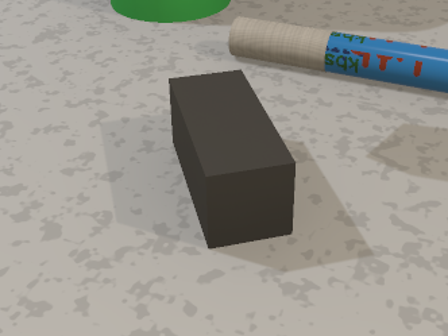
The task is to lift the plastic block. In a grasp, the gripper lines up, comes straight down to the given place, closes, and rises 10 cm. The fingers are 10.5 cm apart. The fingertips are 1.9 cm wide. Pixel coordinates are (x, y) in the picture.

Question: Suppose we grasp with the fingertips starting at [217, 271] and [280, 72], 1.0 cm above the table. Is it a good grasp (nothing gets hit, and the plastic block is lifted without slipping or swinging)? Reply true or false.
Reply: true
